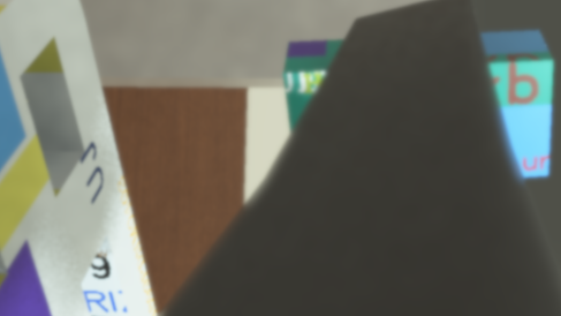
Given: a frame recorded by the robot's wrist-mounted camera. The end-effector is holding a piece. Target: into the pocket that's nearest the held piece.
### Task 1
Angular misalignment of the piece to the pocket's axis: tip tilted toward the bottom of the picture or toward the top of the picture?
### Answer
Down
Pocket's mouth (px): (54, 117)
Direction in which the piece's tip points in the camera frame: [-0.99, 0.06, -0.11]
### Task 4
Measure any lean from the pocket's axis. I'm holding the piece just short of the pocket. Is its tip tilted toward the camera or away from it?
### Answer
Toward the camera.
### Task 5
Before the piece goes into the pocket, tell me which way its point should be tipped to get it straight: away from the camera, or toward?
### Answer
Away
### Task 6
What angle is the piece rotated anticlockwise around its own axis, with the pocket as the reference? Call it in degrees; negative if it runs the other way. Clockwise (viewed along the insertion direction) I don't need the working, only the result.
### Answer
-4
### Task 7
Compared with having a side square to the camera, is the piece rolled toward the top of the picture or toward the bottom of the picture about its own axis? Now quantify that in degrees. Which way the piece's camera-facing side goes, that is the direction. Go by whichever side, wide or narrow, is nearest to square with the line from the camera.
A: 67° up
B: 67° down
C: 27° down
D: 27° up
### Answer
C
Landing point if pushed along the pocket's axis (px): (55, 115)
